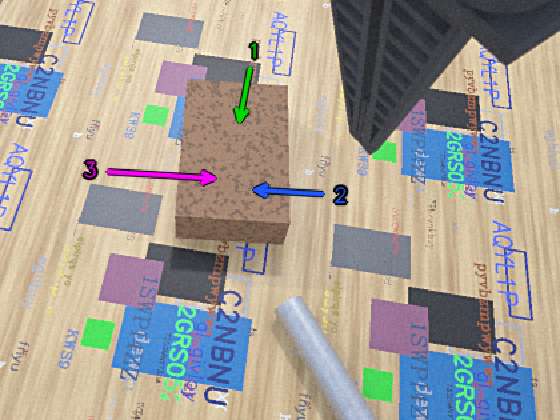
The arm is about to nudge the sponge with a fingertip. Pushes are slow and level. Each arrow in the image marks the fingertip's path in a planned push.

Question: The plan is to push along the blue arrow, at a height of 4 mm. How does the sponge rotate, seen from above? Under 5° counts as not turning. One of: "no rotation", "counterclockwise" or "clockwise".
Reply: clockwise
